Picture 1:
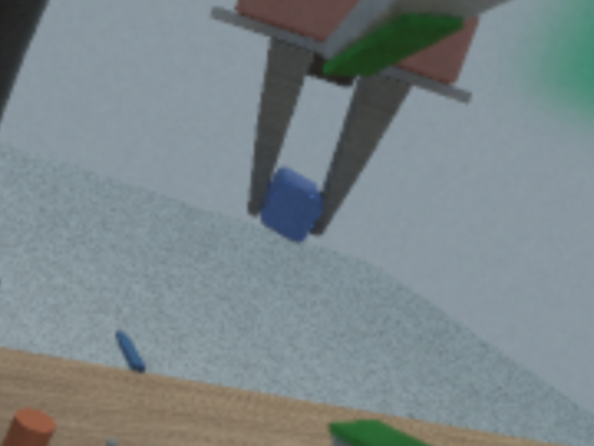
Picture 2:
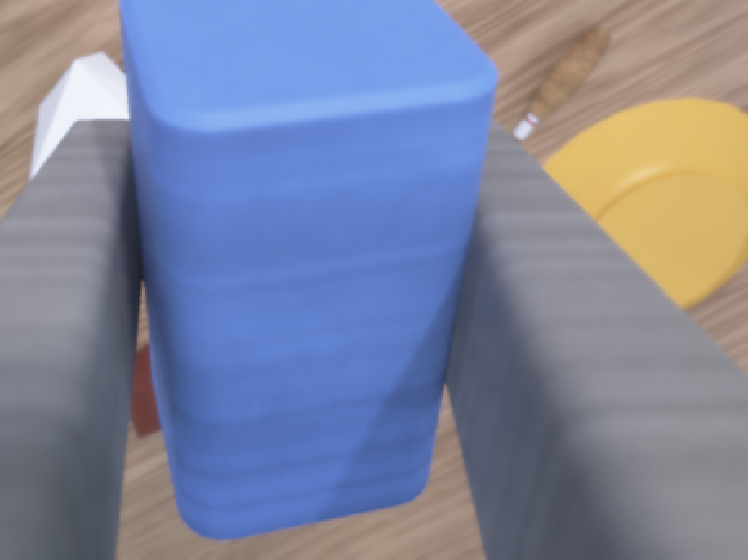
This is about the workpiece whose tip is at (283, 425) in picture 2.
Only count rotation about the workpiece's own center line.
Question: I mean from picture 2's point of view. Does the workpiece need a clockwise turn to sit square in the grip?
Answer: yes

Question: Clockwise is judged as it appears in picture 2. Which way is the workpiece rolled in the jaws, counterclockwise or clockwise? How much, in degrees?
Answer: 12° counterclockwise

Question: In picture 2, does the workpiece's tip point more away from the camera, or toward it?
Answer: away

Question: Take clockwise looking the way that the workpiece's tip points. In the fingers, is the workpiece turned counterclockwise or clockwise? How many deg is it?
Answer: 12° counterclockwise
